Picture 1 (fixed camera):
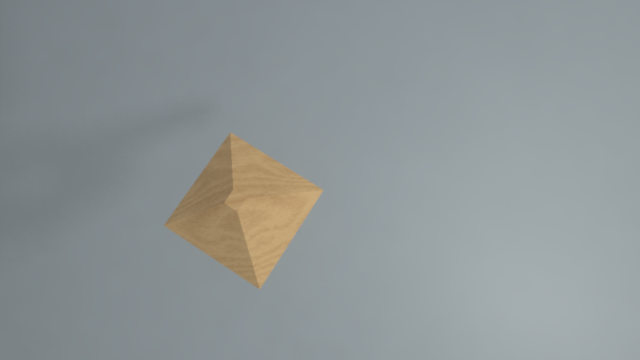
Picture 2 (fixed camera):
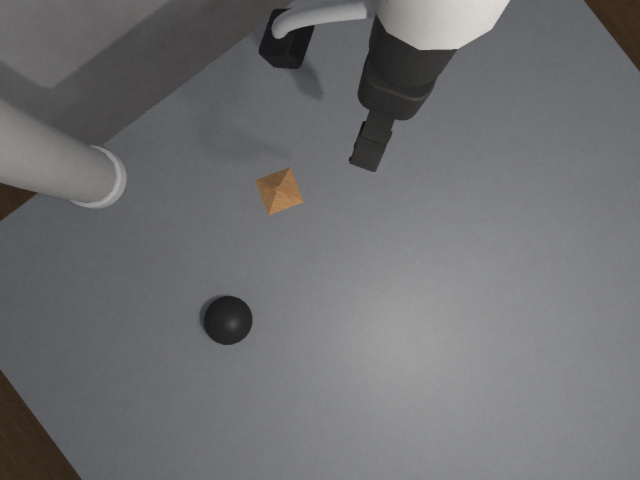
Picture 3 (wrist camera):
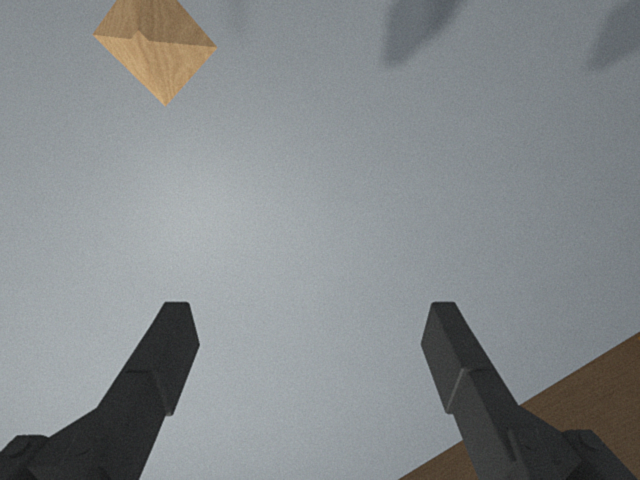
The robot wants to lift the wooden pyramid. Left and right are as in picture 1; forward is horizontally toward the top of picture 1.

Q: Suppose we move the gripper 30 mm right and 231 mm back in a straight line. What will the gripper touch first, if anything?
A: Nothing
